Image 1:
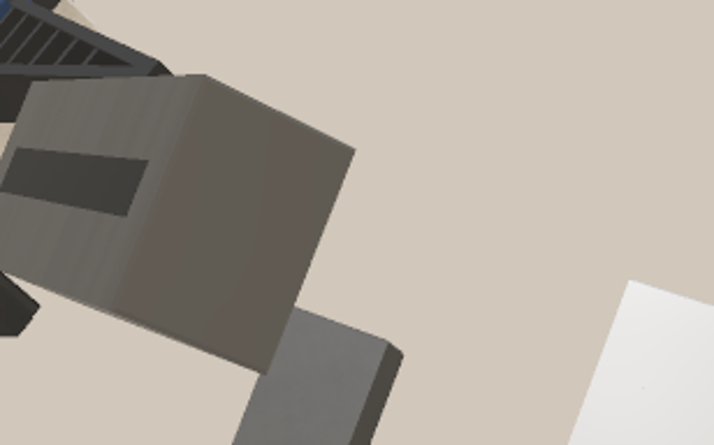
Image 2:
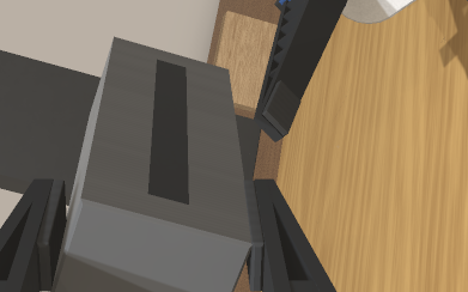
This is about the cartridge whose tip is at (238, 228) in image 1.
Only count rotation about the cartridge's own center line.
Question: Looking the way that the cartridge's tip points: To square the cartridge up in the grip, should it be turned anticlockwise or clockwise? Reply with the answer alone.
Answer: anticlockwise

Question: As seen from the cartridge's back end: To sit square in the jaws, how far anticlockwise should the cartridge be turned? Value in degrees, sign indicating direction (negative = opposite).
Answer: +17

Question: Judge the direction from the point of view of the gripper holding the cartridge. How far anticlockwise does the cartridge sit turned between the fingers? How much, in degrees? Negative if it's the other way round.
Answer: -17
